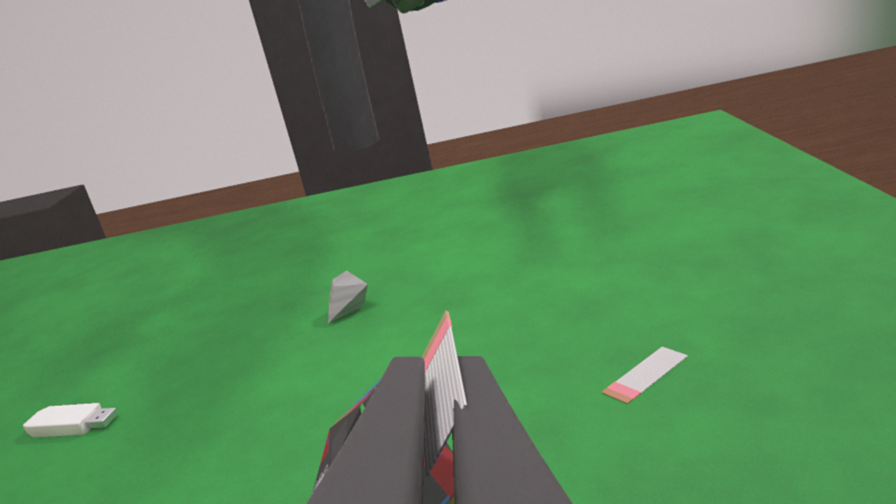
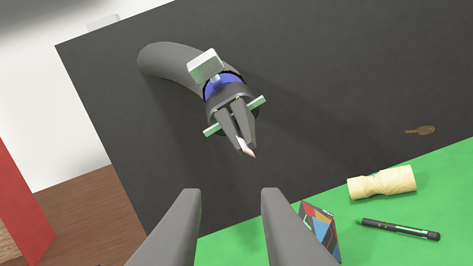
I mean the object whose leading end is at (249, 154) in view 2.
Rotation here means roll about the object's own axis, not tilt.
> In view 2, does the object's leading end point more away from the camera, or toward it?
toward

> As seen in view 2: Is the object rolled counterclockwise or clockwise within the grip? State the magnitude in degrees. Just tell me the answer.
counterclockwise, 27°

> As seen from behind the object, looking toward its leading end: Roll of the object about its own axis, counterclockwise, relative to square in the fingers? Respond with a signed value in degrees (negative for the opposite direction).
-27

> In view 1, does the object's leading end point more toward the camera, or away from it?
away
